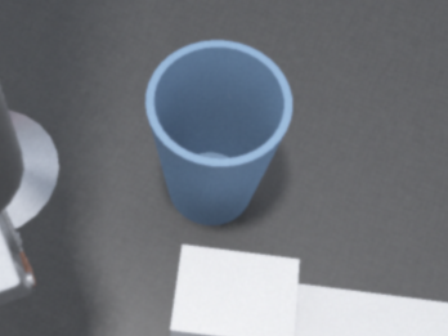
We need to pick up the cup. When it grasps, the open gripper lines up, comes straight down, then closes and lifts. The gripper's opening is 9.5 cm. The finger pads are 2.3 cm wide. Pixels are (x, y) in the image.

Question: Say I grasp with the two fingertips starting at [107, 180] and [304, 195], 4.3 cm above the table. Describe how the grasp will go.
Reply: It's held firmly, and lifts cleanly.
